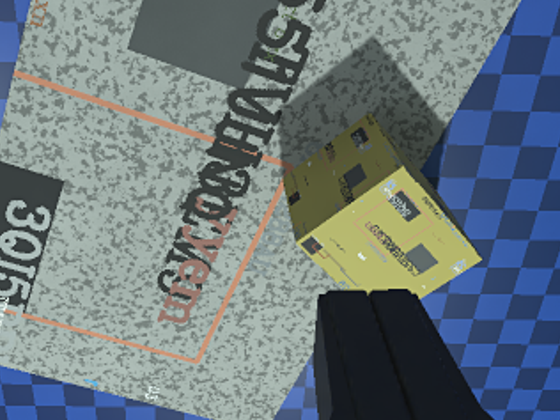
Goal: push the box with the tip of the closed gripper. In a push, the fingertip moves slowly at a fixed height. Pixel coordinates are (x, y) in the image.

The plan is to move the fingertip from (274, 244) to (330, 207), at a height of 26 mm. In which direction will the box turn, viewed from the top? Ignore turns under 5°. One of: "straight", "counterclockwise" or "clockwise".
clockwise
